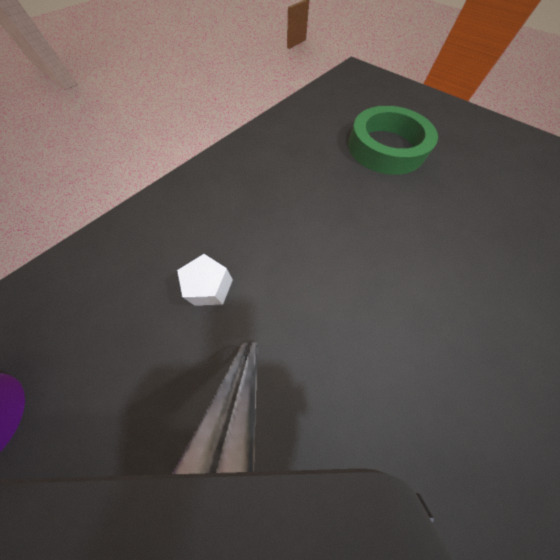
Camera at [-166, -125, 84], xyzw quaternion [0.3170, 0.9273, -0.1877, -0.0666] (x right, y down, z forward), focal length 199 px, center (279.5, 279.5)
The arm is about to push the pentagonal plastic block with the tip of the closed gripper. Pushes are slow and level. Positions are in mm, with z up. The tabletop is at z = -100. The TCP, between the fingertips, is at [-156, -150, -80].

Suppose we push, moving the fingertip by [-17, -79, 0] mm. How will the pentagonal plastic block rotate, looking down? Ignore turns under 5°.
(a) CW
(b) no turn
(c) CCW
c

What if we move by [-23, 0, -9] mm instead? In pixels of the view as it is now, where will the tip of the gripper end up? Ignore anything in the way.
[273, 328]
